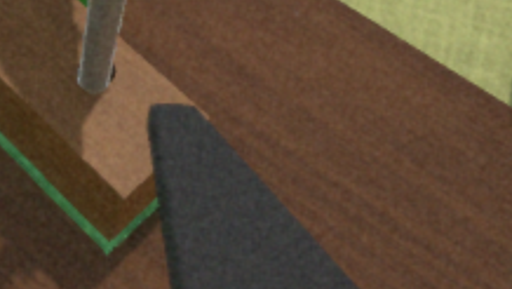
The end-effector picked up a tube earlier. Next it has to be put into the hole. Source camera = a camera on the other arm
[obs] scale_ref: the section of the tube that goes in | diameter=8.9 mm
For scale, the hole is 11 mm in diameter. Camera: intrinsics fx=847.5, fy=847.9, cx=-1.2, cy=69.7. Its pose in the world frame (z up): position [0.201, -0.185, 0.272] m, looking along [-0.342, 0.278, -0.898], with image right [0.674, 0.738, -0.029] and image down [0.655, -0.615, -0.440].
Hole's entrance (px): (96, 70)
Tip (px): (93, 81)
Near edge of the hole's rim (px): (93, 87)
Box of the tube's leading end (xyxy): [79, 69, 107, 93]
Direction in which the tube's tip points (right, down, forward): [0.02, 0.48, 0.88]
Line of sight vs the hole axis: 26°
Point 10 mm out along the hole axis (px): (99, 54)
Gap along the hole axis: 0.3 mm
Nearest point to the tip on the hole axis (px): (96, 70)
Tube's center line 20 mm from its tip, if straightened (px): (98, 49)
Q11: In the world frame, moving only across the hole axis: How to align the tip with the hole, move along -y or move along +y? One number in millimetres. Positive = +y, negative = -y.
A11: 3.3
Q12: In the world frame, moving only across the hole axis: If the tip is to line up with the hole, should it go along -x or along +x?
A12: -x
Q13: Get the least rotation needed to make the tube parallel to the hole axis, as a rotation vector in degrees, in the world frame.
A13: [2, 2, 0]
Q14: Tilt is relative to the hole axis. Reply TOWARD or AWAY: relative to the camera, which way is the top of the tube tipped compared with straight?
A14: AWAY
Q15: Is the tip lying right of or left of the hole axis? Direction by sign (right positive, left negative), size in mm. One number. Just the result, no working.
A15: -0.4
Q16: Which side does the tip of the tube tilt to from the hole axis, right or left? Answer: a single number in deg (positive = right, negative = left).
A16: 0
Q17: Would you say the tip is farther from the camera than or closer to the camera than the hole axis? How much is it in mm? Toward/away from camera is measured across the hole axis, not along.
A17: 3.7 mm closer
